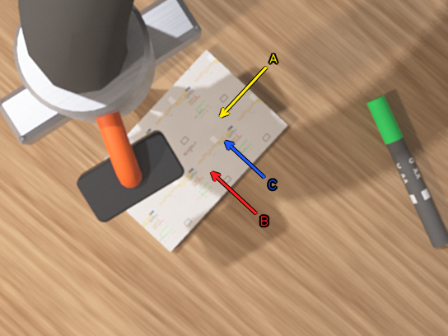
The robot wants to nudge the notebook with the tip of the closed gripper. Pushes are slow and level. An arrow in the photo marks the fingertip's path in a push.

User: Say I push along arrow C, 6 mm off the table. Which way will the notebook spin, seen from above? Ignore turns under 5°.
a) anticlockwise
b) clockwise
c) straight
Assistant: a
